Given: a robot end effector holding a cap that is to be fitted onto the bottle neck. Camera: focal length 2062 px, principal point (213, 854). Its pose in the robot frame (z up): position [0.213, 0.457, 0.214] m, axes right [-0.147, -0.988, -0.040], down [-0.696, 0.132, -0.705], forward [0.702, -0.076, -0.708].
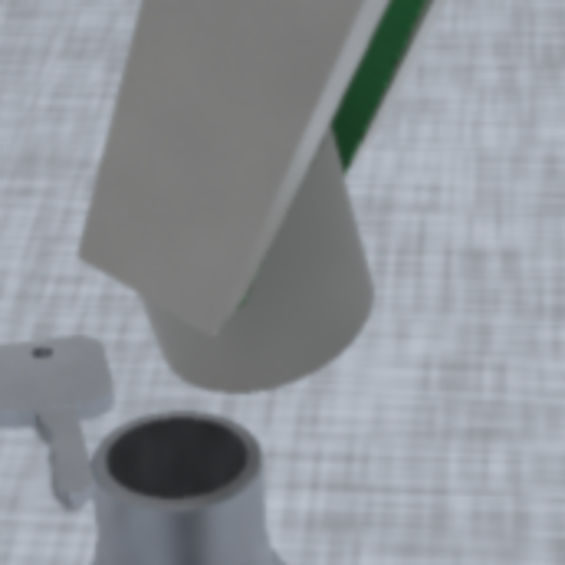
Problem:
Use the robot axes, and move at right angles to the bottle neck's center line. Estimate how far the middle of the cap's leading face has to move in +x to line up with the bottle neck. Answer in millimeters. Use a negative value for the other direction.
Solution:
-9.2

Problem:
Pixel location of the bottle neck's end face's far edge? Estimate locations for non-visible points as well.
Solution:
(176, 409)

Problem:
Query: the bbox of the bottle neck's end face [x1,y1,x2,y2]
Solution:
[90, 409, 263, 508]

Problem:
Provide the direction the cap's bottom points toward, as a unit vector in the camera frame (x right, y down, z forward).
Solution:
[0.27, 0.55, 0.79]

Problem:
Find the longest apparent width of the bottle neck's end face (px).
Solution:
174 px

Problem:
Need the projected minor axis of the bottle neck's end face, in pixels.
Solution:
99 px

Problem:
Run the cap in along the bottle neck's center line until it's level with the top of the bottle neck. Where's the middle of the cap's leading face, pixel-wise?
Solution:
(268, 399)

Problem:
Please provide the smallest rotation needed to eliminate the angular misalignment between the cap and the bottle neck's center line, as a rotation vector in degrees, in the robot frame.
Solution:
[15, 7, 0]

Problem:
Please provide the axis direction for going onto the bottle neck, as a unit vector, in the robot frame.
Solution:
[0.00, 0.00, -1.00]

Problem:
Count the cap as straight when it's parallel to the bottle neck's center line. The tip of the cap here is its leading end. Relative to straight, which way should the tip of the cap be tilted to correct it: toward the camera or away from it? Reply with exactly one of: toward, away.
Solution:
toward

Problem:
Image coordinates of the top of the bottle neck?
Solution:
(176, 457)

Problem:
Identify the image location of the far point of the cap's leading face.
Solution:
(257, 245)

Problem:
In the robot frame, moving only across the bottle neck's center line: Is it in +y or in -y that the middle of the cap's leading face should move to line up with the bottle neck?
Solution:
+y

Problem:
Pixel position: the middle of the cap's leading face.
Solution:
(265, 315)

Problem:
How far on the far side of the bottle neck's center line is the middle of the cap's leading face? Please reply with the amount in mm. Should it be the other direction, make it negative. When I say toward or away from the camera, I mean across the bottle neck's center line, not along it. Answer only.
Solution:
+10.6

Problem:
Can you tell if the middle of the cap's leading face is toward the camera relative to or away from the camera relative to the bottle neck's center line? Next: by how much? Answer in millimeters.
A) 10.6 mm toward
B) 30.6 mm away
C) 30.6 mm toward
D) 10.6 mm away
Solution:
D
